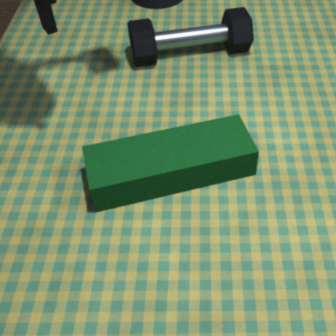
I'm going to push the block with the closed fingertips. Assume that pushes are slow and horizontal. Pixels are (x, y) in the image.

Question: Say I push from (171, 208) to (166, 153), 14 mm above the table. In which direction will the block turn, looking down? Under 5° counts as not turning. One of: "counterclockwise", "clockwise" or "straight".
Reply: clockwise
